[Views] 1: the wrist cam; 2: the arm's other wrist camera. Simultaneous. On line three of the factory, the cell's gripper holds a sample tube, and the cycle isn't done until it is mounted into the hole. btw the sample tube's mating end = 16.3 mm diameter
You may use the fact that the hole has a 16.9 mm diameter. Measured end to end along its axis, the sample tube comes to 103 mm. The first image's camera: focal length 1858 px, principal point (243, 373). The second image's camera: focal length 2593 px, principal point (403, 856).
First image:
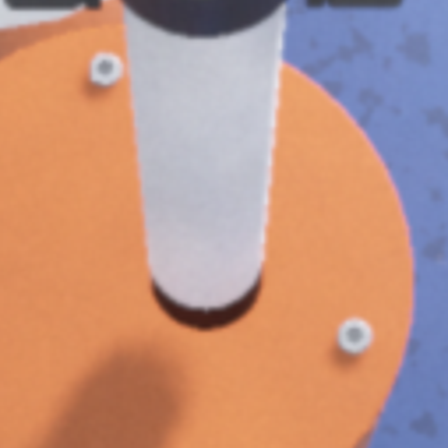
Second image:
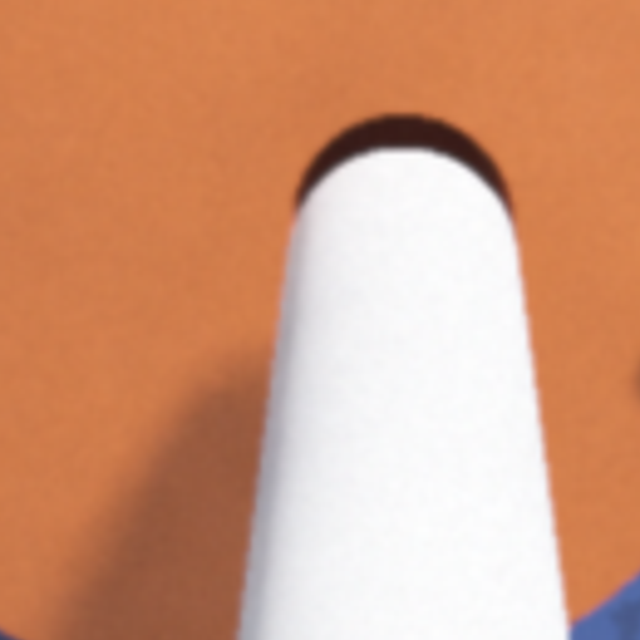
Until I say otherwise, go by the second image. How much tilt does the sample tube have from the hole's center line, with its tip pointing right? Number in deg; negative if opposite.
0

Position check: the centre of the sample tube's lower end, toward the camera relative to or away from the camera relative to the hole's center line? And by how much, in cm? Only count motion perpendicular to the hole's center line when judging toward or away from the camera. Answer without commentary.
0.0 cm

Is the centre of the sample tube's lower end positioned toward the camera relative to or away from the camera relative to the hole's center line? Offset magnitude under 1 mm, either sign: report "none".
none
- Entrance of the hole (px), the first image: (206, 276)
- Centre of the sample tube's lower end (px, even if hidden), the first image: (205, 255)
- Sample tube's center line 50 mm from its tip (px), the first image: (204, 122)
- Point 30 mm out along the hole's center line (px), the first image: (205, 208)
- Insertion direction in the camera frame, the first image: [-0.02, 0.25, 0.97]
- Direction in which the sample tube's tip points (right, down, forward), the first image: [-0.02, 0.25, 0.97]
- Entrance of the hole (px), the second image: (402, 226)
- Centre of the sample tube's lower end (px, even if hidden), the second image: (401, 261)
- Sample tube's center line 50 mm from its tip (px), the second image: (402, 529)
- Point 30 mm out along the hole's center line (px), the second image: (402, 357)
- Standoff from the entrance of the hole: 1.0 cm
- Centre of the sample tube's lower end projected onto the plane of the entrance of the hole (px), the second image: (401, 224)
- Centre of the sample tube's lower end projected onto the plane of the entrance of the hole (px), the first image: (205, 274)
